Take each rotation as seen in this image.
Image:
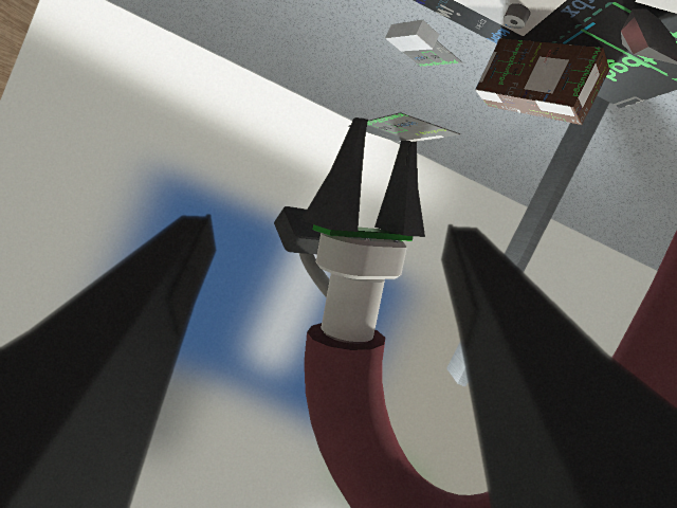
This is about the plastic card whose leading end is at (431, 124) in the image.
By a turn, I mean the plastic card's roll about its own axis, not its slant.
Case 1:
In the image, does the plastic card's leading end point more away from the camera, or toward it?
toward
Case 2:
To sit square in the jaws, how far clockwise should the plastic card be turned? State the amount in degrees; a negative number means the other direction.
-5.6
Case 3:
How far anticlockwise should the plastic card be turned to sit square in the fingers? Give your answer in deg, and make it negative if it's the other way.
+5.6
